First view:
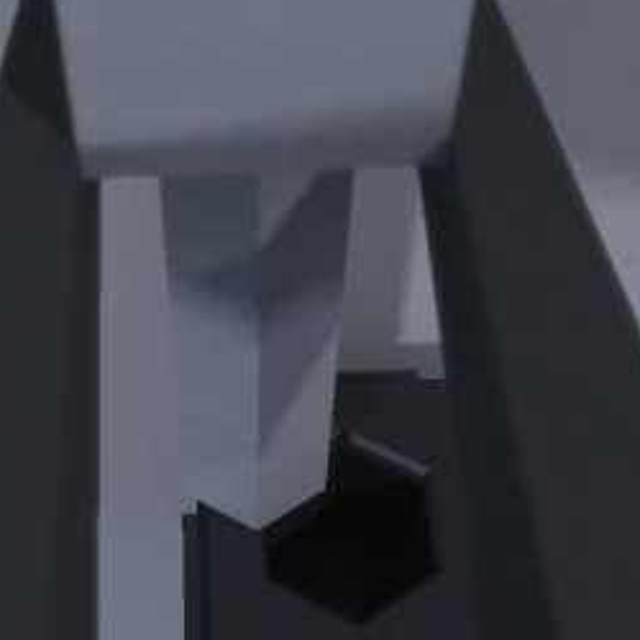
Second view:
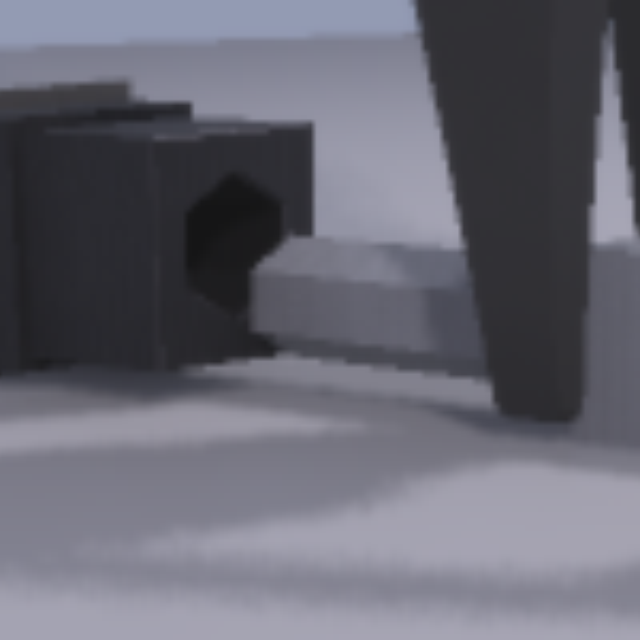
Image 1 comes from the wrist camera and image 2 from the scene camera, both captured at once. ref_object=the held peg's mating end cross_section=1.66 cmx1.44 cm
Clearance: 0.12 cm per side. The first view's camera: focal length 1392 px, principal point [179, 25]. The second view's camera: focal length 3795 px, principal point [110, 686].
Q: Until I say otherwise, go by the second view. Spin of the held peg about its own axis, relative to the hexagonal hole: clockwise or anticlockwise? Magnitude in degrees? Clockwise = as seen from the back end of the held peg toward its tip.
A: 0 deg
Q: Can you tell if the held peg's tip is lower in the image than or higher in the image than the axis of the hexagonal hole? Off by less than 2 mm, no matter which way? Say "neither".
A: Lower
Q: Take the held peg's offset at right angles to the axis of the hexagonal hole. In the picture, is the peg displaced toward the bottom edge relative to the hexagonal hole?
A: Yes
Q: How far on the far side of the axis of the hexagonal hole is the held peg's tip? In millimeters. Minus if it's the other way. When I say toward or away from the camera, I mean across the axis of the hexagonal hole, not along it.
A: +10.3
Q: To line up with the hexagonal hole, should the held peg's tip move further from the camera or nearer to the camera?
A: Nearer
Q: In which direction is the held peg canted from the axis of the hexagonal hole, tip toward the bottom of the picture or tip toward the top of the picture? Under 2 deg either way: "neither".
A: neither
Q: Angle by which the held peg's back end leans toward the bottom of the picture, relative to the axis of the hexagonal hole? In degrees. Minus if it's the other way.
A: +1
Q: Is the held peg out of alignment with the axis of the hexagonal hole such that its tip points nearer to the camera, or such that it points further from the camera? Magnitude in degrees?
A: 1 deg further
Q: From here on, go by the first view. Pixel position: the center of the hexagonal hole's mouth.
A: [347, 521]
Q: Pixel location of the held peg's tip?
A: [252, 453]
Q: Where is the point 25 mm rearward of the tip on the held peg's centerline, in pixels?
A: [253, 333]
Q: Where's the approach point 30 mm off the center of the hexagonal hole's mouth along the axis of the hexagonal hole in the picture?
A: [361, 382]
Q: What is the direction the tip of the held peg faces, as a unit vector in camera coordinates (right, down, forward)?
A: [0.04, 0.67, 0.74]
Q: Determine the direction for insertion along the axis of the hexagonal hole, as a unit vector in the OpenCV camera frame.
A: [0.05, 0.66, 0.75]
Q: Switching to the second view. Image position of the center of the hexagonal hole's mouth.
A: [237, 246]
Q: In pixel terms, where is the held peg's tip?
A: [292, 295]
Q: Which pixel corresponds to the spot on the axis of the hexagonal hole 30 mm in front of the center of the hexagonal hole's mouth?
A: [388, 258]
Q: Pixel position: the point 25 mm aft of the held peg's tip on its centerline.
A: [415, 309]
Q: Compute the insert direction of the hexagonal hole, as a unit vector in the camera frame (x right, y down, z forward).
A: [-0.62, -0.14, 0.77]
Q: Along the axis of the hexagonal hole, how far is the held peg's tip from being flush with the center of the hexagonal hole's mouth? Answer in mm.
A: 0.3 mm
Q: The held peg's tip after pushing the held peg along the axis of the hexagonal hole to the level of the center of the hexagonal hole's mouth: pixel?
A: [291, 295]
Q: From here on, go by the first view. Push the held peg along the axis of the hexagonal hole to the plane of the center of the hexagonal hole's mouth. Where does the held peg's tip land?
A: [252, 454]
